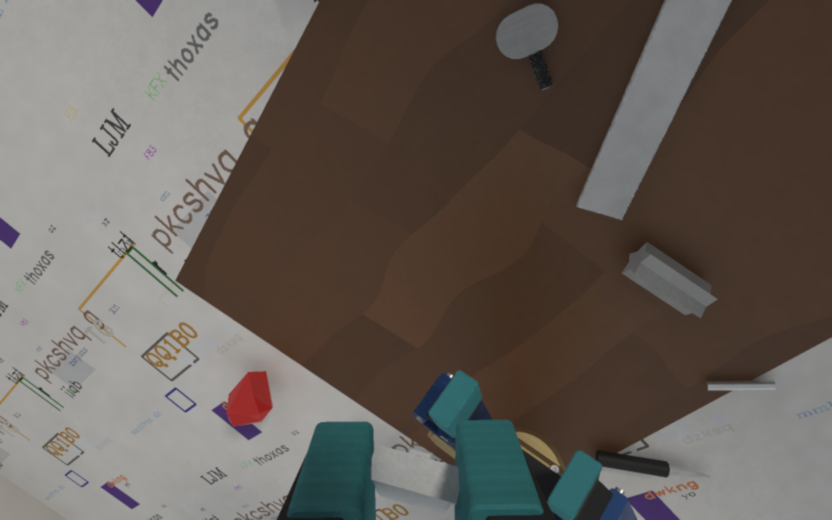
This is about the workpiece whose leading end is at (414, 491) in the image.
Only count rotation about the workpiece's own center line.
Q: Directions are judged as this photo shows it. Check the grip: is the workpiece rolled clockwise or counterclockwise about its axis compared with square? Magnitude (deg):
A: Clockwise, 15°

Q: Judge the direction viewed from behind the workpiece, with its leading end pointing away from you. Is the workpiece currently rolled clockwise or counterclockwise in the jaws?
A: Clockwise

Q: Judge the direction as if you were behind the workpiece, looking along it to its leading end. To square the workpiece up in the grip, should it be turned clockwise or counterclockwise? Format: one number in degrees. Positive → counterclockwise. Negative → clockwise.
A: 15

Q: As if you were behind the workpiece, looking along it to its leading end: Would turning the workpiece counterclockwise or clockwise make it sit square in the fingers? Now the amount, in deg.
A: Counterclockwise, 15°
